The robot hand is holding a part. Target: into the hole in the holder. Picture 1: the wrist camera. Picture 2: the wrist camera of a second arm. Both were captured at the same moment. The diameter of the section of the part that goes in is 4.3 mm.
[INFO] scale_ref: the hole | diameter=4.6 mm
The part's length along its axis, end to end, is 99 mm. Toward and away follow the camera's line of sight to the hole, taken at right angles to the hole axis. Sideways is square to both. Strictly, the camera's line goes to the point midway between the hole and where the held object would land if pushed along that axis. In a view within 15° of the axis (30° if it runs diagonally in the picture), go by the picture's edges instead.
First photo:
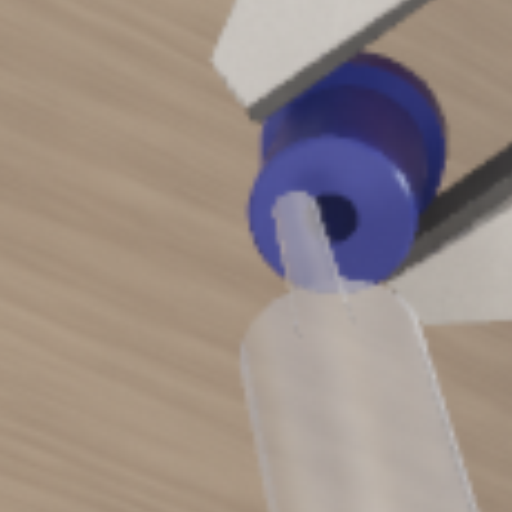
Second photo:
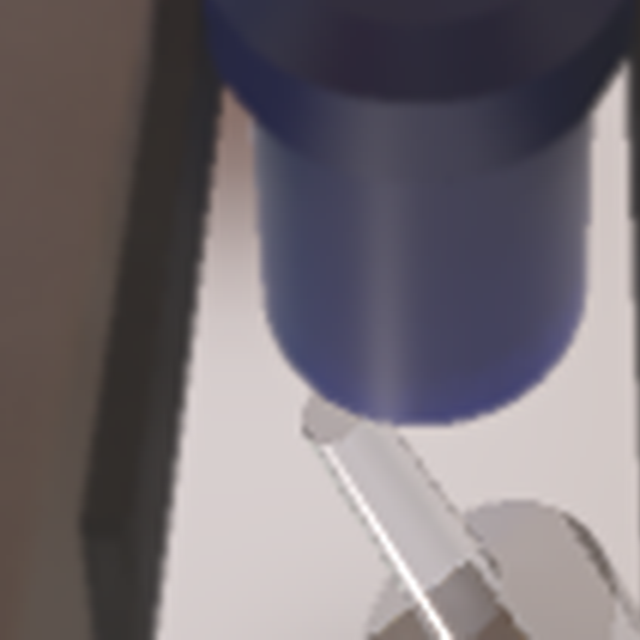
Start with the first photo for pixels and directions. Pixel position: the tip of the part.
(294, 209)

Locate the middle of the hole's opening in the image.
(331, 218)

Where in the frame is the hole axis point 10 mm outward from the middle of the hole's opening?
(317, 261)

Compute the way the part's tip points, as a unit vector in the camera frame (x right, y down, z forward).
[-0.25, -0.60, 0.76]

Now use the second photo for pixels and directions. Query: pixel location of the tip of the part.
(335, 409)

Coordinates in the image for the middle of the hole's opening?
(425, 282)

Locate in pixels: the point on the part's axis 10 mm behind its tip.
(422, 539)

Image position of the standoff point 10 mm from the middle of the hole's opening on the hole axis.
(427, 423)

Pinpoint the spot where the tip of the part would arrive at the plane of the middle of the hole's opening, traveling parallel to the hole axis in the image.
(330, 294)

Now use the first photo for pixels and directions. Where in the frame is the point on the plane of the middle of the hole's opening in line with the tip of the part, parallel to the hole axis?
(307, 176)

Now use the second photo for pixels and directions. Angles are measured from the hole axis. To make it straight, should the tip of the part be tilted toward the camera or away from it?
The tip should be tilted 4.0° toward the camera.

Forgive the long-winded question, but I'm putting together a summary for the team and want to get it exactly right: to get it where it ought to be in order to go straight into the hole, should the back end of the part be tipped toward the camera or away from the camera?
Away

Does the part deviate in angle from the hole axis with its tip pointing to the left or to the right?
Left

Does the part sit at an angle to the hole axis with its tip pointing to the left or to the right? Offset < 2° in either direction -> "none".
Left

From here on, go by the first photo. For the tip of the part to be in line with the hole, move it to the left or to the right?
Right

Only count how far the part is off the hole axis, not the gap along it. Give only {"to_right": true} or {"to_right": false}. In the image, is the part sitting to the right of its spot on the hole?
{"to_right": false}
